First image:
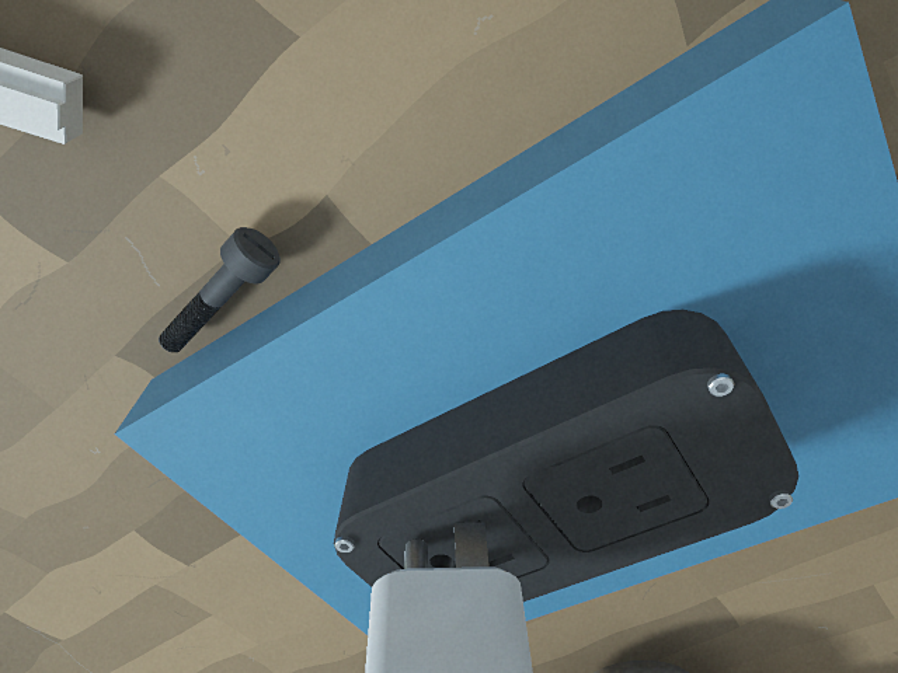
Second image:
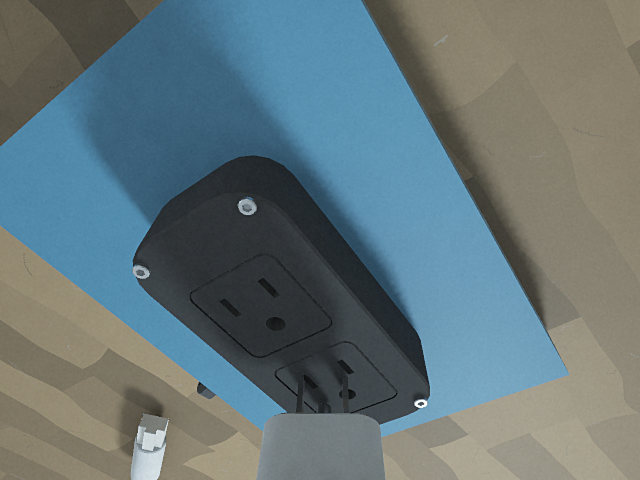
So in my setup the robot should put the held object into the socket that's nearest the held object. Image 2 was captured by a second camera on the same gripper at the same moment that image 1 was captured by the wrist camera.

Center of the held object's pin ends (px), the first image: (444, 543)
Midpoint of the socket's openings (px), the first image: (464, 553)
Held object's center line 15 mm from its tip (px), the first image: (446, 609)
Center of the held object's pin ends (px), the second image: (323, 394)
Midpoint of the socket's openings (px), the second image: (336, 384)
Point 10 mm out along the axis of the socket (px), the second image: (336, 414)
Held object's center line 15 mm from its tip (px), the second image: (322, 439)
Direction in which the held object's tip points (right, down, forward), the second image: [0.03, -0.53, 0.85]
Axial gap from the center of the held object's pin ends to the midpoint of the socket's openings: 1 mm
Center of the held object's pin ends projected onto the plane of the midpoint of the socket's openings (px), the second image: (323, 392)
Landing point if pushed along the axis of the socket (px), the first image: (444, 540)

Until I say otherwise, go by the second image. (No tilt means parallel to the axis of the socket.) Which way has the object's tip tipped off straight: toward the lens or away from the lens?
Away from the lens, by 3.4°.

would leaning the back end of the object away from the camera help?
yes

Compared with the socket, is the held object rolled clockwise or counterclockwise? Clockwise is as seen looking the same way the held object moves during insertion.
Clockwise

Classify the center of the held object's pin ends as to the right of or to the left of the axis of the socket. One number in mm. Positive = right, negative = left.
-4

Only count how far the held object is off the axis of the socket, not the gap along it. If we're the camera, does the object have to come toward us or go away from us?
toward us

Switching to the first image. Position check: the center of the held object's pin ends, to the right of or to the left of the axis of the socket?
Left

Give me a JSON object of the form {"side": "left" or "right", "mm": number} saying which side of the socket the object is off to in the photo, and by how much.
{"side": "left", "mm": 4}
